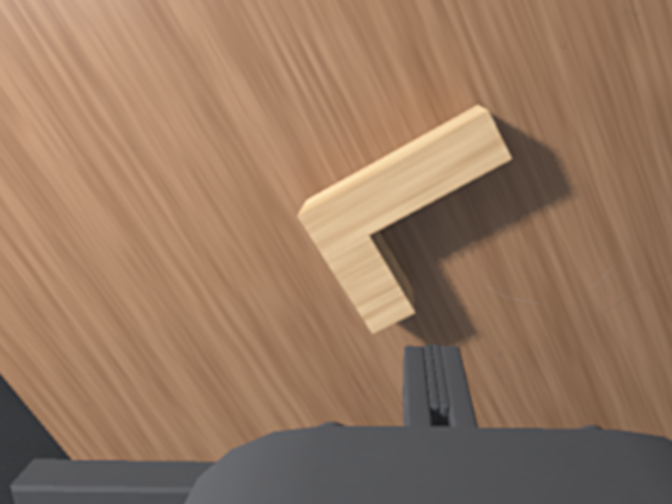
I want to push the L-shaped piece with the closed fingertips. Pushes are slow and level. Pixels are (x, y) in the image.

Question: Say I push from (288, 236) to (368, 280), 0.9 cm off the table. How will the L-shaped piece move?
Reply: It slides, and turns counterclockwise by about 20° (seen from above).
